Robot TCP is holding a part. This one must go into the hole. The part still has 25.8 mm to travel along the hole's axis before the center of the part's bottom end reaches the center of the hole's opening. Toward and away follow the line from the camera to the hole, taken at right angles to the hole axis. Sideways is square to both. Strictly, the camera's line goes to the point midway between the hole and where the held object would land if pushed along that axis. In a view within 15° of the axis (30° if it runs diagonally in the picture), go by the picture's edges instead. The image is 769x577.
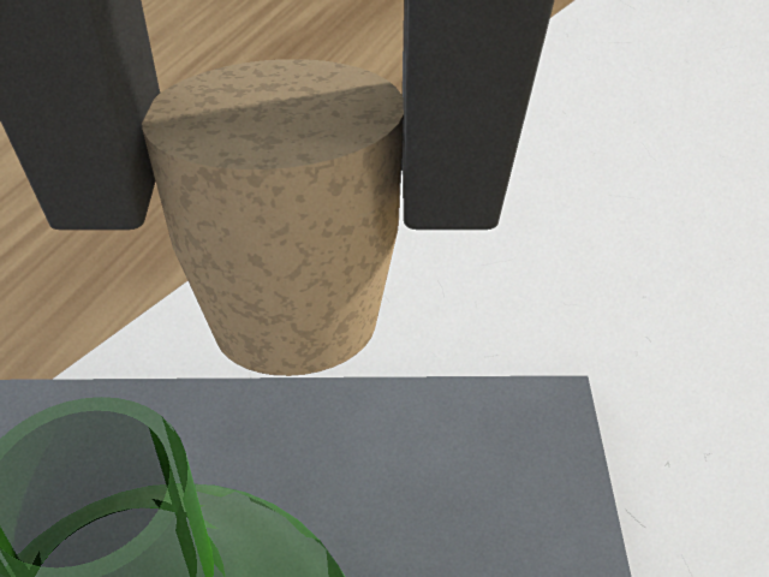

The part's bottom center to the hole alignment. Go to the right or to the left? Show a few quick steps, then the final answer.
Bottom at [295, 322], hole at [78, 483]
Gap along the axis ≈ 25.8 mm
Pushed straight in, it lands at [310, 471]
Its miss has a component of 227.7 px to the right
Scale that way ≈ 8.85 px/mm
Offset = 227.7 / 8.85 = 25.7 mm
Final answer: left
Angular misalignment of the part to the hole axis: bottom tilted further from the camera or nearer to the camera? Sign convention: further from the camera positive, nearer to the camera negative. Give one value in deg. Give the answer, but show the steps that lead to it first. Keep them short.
Bottom at [295, 322]
20 mm back along its center line: [277, 134]
If it were straight, that would be at [279, 157]
The difference has a component of 26.4 px further from the camera
At about 7.59 px/mm, that's 26.4 / 7.59 = 3.5 mm
Its top leans asin(3.5 / 20) = 10° that way, so its bottom points nearer to the camera
Final answer: -10
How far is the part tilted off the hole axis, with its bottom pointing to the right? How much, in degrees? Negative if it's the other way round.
-2
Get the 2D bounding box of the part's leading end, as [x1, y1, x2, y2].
[214, 277, 375, 375]
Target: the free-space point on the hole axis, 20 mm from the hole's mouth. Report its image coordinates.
[30, 374]
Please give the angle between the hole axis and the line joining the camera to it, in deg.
37 degrees
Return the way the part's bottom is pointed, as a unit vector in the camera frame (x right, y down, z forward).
[0.02, 0.82, 0.58]
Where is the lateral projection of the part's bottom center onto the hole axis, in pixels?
[14, 335]
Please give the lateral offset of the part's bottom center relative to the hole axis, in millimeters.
26.9 mm
